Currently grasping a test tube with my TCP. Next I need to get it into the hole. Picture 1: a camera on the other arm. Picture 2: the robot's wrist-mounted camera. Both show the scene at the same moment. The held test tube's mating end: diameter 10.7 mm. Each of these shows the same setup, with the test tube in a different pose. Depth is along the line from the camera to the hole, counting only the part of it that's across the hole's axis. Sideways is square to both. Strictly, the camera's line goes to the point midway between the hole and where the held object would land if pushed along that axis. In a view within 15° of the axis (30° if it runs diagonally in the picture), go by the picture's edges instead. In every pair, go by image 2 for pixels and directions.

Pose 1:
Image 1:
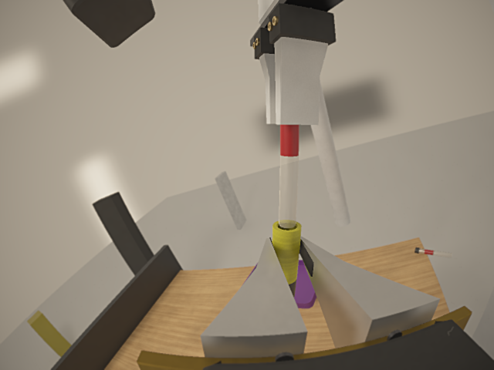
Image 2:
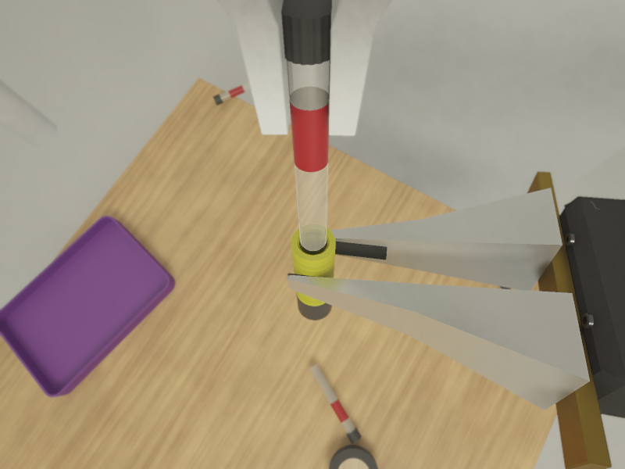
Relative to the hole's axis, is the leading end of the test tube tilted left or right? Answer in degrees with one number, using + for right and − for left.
0.0
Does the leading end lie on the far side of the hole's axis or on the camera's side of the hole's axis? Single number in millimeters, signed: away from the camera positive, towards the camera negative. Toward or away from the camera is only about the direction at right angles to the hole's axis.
0.0
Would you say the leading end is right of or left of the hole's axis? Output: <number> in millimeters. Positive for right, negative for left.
0.0
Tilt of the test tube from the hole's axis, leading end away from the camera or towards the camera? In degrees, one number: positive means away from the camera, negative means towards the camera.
0.0
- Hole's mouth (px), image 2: (313, 241)
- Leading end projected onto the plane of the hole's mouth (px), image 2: (313, 241)

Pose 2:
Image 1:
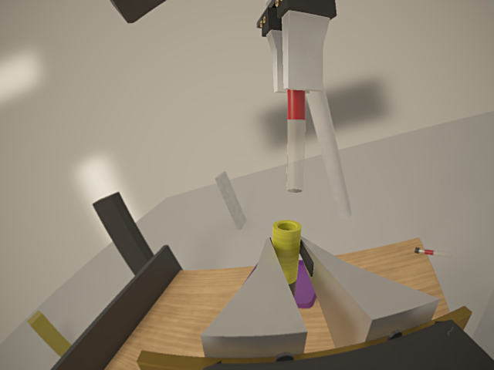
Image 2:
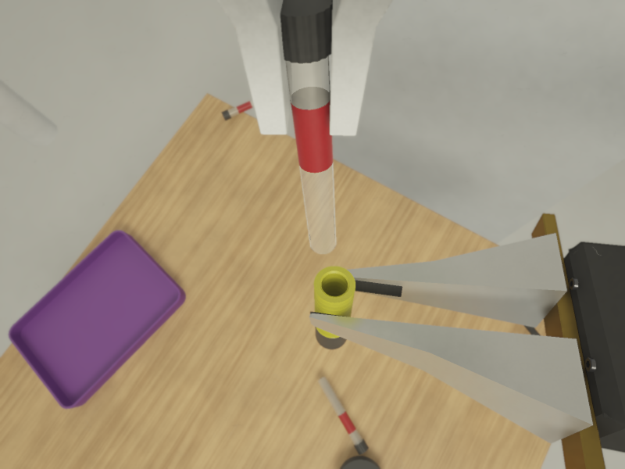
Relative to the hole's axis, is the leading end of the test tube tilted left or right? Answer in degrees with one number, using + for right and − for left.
3.4
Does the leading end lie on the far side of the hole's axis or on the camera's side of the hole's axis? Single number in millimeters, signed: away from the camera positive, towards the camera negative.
6.2
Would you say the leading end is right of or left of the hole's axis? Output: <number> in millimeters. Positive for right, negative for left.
-5.4
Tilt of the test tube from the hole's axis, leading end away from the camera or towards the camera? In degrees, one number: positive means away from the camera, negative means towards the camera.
-1.4
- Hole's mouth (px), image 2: (334, 283)
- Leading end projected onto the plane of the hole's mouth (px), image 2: (322, 271)

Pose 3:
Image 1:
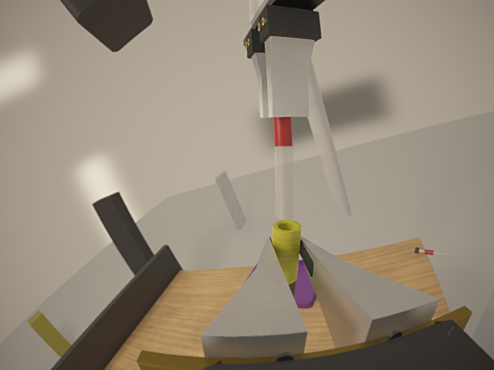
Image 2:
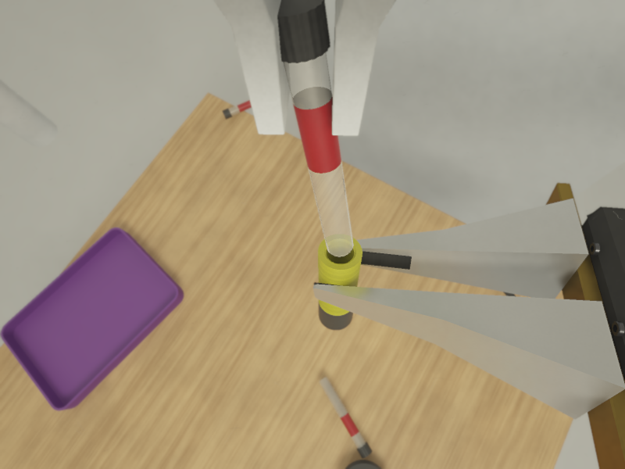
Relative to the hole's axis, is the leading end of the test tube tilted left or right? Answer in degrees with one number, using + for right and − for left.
9.0
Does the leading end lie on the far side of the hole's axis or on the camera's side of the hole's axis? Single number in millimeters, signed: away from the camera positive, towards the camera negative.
-1.8
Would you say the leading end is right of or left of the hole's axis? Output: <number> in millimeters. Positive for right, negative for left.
-0.1
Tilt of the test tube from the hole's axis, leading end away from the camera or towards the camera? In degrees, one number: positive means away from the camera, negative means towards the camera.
-0.3
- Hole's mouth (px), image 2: (340, 251)
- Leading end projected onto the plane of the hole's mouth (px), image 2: (339, 254)

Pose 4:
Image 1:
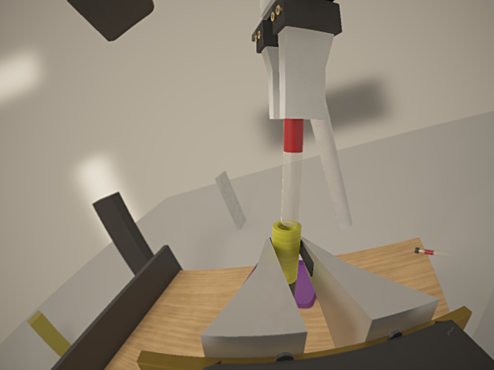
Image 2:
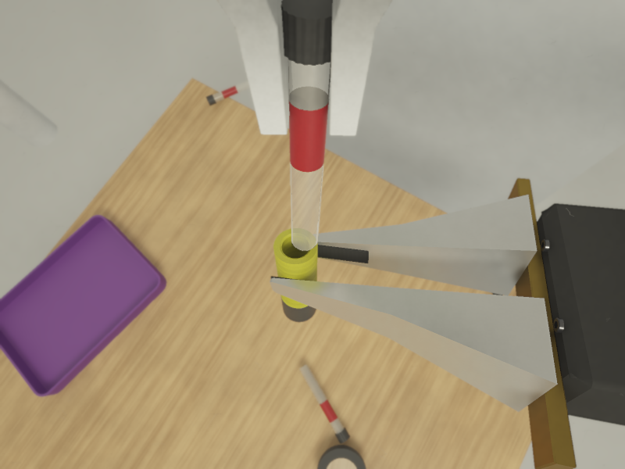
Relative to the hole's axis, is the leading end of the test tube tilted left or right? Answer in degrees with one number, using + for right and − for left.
-2.1
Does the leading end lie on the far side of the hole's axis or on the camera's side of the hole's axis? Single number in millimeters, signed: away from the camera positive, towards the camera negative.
-0.3
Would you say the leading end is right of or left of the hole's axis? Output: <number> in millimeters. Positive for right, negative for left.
3.8
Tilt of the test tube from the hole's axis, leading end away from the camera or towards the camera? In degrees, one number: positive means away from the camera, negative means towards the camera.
0.2
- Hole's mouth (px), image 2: (295, 245)
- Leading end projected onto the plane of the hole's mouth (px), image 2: (304, 245)

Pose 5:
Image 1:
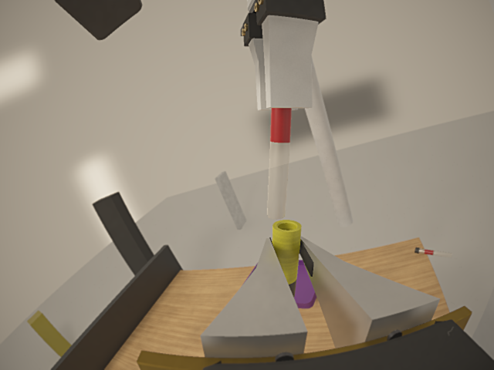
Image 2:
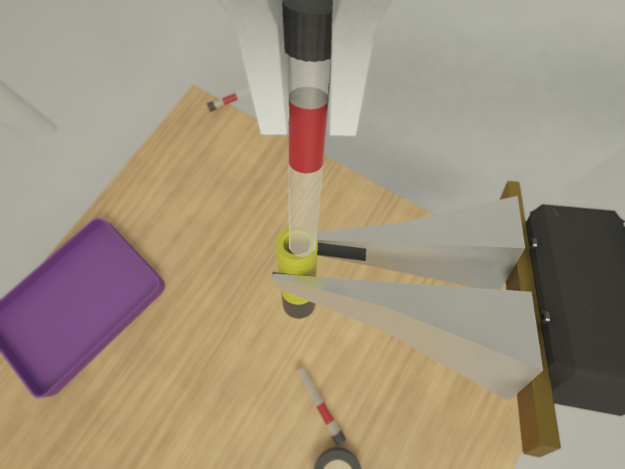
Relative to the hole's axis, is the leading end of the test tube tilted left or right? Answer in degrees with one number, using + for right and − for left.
-2.3
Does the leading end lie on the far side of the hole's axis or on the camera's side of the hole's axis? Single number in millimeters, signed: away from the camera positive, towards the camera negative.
-8.9
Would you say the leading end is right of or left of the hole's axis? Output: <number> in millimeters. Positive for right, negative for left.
2.3
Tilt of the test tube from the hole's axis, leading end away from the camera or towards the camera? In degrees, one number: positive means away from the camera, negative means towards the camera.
-1.5
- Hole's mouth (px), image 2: (296, 242)
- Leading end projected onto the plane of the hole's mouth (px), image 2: (302, 259)

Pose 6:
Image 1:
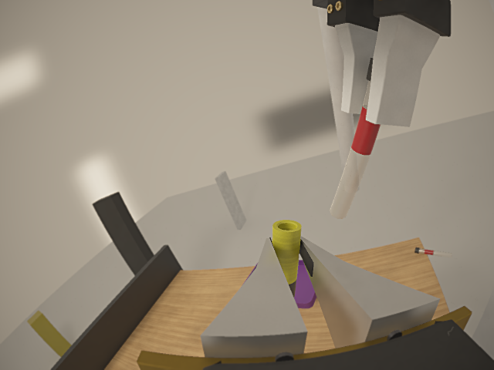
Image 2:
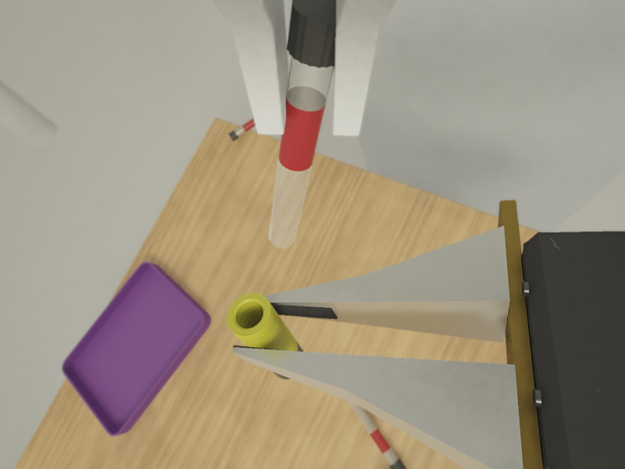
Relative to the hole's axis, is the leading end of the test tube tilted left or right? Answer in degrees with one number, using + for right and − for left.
-18.3
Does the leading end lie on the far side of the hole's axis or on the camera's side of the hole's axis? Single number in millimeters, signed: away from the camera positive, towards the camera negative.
14.6
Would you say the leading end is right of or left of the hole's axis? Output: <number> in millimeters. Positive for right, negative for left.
27.1
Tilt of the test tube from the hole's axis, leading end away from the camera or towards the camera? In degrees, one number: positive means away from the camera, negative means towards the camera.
13.5
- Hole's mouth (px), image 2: (248, 313)
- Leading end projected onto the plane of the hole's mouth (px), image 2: (289, 252)
